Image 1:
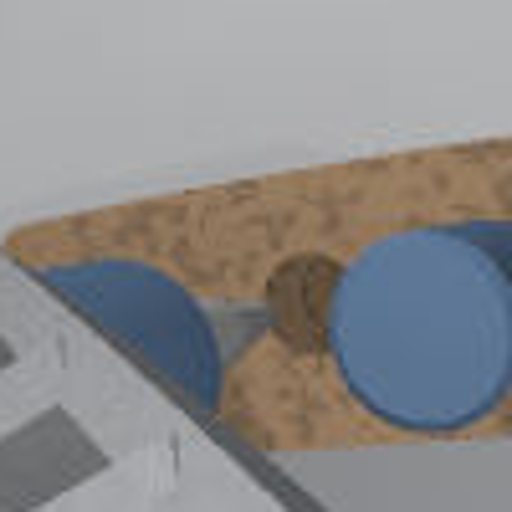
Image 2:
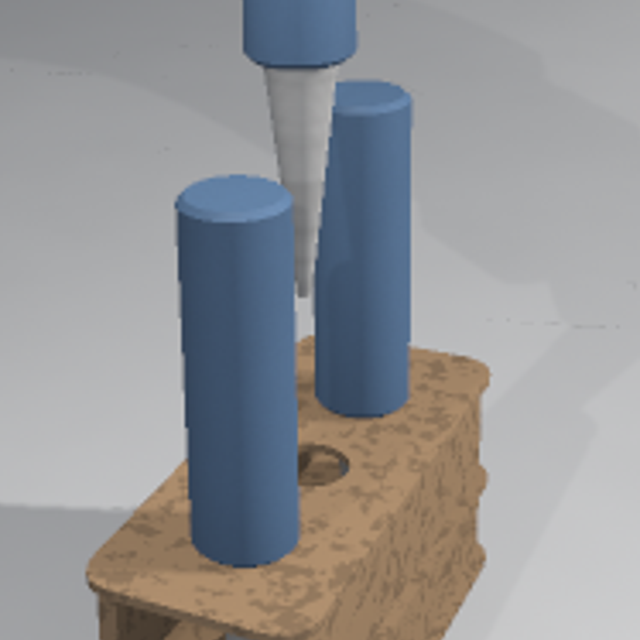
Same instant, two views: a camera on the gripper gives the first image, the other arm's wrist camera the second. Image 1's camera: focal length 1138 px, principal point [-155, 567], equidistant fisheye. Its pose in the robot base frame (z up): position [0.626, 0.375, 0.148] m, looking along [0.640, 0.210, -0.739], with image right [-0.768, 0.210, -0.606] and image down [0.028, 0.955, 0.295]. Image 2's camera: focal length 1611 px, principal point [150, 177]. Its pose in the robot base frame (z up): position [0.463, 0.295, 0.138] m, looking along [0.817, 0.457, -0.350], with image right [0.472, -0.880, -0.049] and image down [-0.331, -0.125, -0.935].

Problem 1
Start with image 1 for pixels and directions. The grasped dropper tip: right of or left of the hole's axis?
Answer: Right

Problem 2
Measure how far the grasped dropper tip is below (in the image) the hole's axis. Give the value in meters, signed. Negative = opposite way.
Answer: -0.0024

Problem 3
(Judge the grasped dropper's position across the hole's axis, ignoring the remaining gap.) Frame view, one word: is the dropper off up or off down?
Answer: up
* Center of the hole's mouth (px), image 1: [312, 305]
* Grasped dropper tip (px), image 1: [268, 314]
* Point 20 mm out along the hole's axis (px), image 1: [267, 322]
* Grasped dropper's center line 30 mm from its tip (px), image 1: [157, 354]
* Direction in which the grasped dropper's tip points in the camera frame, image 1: [0.61, -0.30, 0.74]
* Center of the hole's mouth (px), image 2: [308, 464]
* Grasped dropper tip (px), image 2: [304, 295]
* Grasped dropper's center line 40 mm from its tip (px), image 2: [299, 31]
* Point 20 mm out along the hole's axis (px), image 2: [306, 349]
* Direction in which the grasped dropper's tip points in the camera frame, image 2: [0.05, 0.94, 0.35]
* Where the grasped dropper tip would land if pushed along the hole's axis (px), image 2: [307, 478]
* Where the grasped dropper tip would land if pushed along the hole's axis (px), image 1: [338, 290]

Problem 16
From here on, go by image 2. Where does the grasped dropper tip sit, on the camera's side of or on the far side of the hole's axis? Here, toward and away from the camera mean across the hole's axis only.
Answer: Camera's side
